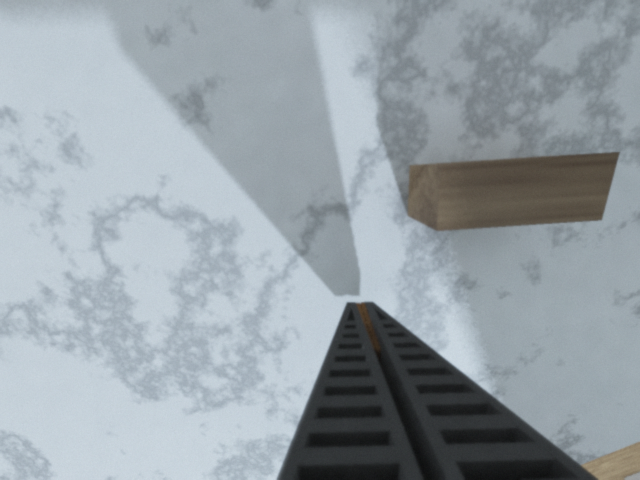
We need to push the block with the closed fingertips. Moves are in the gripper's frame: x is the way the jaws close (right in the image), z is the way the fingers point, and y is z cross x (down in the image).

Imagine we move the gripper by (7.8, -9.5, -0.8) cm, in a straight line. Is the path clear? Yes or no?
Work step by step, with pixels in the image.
Path of the gripper's tip: (359, 312) to (607, 72)
Height above the table: 0.8 cm to 1.6 cm
After 4.8 cm, a finger hits the block at (436, 230).
Answer: No

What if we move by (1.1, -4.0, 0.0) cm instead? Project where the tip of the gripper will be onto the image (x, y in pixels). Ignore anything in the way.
(388, 230)

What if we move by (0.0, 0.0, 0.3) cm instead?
(358, 309)
